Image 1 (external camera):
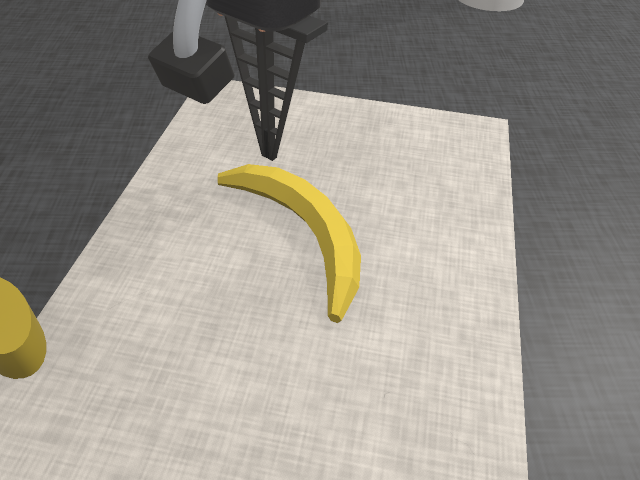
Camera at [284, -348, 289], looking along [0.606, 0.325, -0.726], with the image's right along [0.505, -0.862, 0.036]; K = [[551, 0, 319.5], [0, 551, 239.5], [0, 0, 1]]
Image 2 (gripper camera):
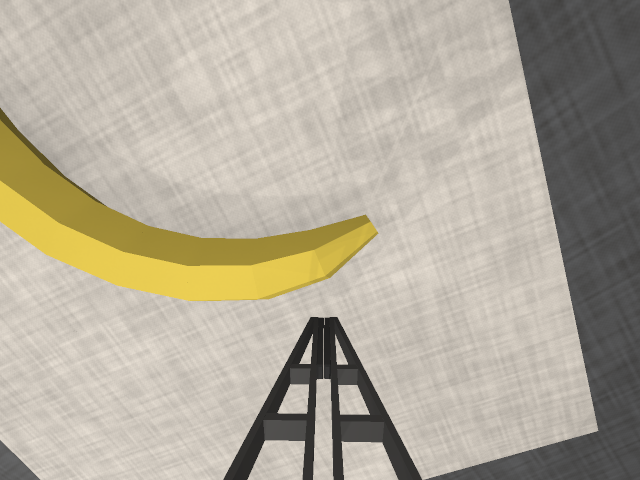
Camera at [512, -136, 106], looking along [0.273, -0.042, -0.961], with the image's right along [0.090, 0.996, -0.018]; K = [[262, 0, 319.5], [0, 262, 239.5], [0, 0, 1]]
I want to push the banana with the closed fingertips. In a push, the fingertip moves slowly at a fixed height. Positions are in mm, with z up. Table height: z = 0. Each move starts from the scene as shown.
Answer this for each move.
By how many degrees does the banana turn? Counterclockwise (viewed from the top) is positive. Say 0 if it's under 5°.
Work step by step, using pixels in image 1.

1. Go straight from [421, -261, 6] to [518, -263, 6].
Center of mass: [307, 217]
Path: [291, 372] to [370, 265]
Looking along the push, its line passes 58 mm right of the center of mass.
Pushing on the right turns it counterclockwise.
Answer: 23

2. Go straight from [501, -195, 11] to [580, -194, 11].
Center of mass: [307, 217]
Path: [272, 237] to [328, 175]
Looking along the push, its line passes 10 mm left of the center of mass.
Pushing on the left turns it clockwise.
Answer: -18
